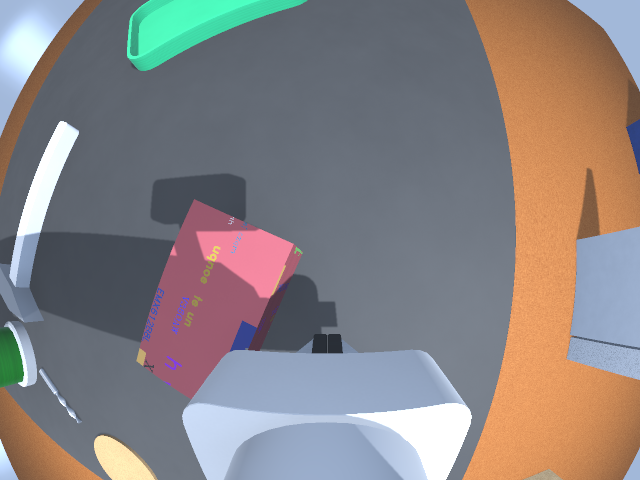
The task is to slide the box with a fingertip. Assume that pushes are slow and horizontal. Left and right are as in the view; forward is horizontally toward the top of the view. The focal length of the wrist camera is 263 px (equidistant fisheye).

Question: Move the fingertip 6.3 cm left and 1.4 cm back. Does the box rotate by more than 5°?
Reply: Yes

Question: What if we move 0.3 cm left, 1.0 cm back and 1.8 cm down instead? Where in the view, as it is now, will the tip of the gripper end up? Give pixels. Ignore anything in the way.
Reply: (322, 350)

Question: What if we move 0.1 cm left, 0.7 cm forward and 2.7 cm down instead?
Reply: (325, 321)
